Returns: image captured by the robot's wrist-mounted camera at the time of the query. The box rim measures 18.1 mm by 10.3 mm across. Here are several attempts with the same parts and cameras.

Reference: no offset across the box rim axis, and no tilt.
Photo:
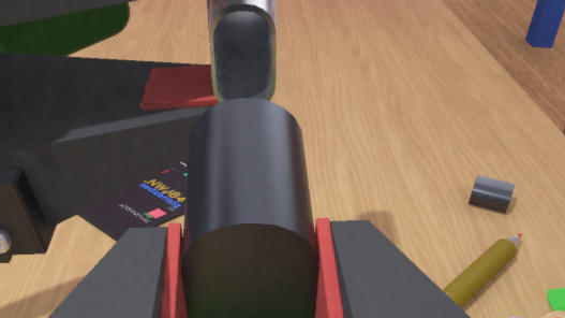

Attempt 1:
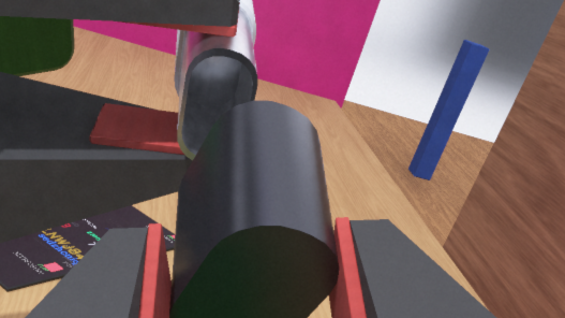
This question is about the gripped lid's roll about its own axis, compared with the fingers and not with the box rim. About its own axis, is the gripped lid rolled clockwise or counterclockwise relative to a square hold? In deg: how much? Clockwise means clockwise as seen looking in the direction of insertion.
Clockwise, 30°
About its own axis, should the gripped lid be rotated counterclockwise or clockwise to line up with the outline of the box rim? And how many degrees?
Counterclockwise, 16°
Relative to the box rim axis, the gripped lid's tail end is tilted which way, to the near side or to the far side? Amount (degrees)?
Far side, 6°
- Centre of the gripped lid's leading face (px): (246, 172)
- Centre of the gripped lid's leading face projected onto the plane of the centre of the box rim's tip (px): (241, 118)
